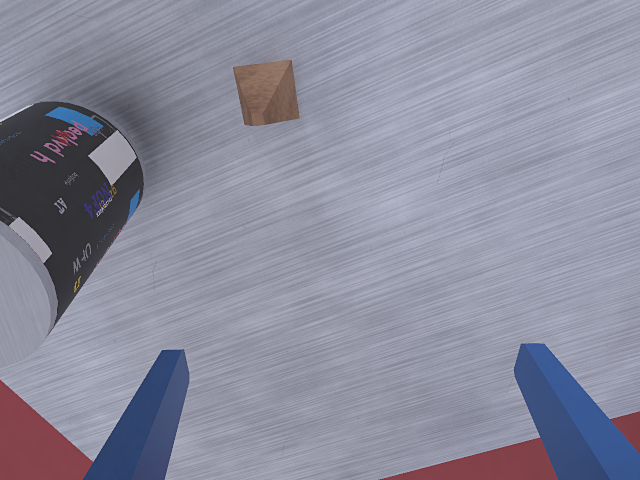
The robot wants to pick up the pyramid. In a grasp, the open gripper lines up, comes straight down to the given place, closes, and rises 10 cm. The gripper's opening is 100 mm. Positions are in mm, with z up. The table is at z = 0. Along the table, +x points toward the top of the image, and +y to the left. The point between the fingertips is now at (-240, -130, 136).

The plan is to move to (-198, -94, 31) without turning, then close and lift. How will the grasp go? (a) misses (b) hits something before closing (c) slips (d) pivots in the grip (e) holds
e

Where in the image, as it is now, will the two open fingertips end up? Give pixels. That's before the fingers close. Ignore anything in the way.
(146, 121) and (369, 117)

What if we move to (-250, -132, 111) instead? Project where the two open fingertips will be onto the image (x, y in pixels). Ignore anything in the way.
(213, 330) and (490, 325)

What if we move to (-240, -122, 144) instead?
(154, 383) and (502, 377)

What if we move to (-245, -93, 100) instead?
(112, 302) and (379, 297)
